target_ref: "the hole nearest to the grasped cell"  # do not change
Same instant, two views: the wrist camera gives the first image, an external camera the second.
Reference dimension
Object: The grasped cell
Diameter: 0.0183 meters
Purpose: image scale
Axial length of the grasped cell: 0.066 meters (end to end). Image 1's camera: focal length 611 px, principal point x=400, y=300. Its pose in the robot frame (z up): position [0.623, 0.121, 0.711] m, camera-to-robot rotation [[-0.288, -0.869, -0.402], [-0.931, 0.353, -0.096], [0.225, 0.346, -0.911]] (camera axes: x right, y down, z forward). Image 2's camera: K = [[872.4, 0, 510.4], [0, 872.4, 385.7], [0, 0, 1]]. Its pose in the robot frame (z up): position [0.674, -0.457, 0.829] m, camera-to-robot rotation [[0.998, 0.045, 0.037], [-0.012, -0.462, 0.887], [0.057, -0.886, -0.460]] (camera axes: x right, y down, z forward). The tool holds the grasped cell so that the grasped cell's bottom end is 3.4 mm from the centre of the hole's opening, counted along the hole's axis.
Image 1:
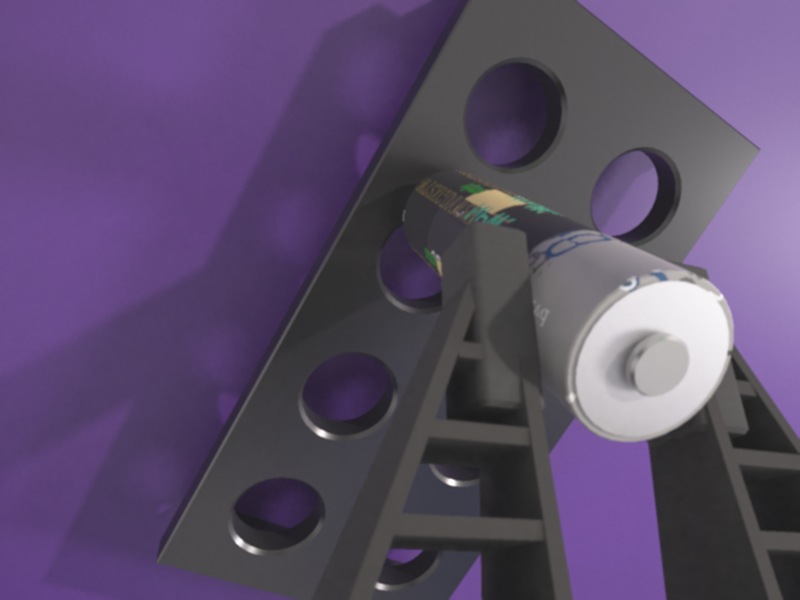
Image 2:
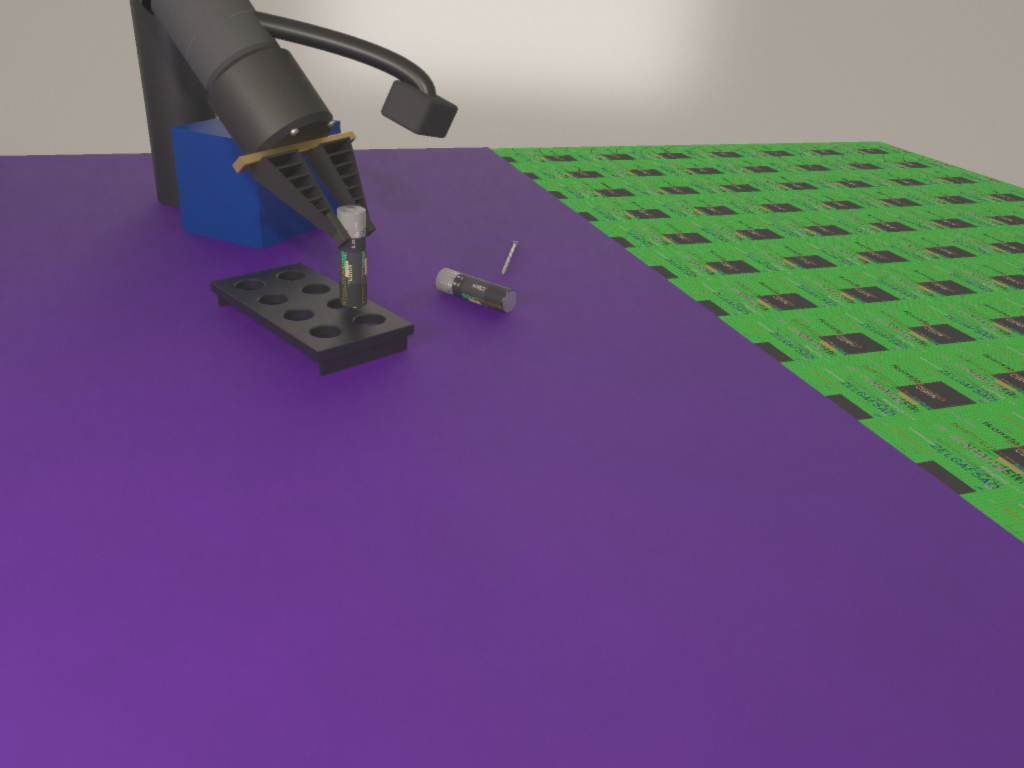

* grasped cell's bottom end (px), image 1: x=448, y=217
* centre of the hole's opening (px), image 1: x=428, y=264
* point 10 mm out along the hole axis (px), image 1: x=442, y=280
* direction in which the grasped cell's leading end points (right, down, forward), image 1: [-0.23, -0.34, 0.91]
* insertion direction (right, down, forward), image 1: [-0.23, -0.35, 0.91]
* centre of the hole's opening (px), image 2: x=341, y=303
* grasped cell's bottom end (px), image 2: x=353, y=302
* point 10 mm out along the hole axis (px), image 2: x=341, y=289
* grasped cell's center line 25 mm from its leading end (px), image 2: x=352, y=268
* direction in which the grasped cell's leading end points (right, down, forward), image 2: [-0.06, 0.88, 0.47]
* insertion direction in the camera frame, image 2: [-0.06, 0.89, 0.46]
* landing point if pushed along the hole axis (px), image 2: x=353, y=307
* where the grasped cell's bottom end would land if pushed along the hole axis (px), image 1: x=443, y=214
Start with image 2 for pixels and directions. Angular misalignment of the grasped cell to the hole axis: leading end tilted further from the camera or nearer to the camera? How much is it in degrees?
1° further
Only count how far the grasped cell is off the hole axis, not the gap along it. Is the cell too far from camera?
No
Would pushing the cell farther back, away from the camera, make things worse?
No
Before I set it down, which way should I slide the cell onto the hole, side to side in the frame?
Left
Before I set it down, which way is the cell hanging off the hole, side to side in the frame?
Right
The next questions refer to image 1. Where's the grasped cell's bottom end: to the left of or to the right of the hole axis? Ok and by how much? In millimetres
3 mm right
